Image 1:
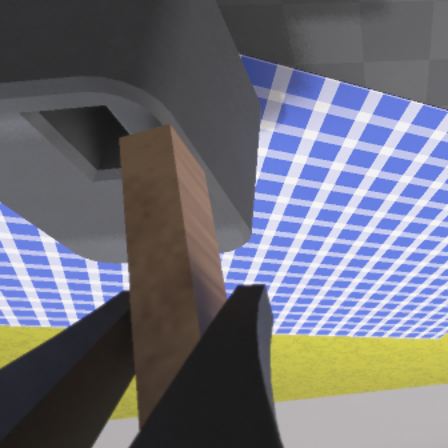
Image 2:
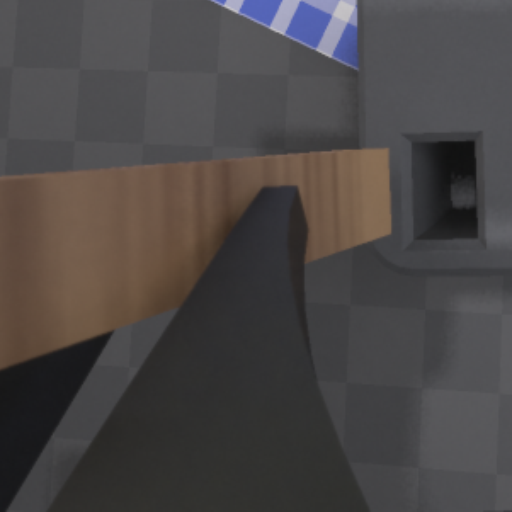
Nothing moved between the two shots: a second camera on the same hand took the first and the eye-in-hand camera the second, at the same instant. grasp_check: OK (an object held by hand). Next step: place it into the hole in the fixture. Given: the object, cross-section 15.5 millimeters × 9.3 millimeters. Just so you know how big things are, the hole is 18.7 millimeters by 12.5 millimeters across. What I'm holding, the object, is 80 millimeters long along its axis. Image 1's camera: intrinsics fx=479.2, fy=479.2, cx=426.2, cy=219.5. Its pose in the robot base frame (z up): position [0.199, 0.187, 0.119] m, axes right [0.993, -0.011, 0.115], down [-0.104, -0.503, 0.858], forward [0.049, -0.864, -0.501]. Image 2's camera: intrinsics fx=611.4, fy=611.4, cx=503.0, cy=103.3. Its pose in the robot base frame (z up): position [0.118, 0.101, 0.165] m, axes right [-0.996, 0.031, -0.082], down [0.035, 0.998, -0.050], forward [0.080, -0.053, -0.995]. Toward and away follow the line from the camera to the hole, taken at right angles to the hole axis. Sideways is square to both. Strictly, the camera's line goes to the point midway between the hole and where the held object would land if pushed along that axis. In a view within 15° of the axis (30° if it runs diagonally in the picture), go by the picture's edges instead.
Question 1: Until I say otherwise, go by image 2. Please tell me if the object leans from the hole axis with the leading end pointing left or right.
right
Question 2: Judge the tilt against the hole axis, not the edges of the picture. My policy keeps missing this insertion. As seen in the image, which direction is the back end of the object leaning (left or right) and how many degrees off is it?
Left, 14 degrees
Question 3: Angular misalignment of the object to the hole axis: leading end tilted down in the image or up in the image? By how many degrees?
up, 1 deg
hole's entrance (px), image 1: (99, 146)
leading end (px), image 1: (165, 155)
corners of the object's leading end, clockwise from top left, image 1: (119, 136), (169, 122), (204, 171), (160, 184)
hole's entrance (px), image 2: (442, 191)
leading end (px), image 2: (368, 190)
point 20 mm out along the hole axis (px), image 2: (419, 202)
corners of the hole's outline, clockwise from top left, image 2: (409, 142), (474, 140), (477, 240), (411, 241)
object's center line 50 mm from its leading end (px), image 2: (119, 240)
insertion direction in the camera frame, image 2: [0.08, 0.05, 1.00]
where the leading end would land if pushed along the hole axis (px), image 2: (373, 189)
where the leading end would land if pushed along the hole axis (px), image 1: (167, 142)
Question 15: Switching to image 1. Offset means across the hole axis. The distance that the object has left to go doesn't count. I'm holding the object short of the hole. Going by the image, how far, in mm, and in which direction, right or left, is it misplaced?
11.2 mm, right
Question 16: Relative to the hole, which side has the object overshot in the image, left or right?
Right
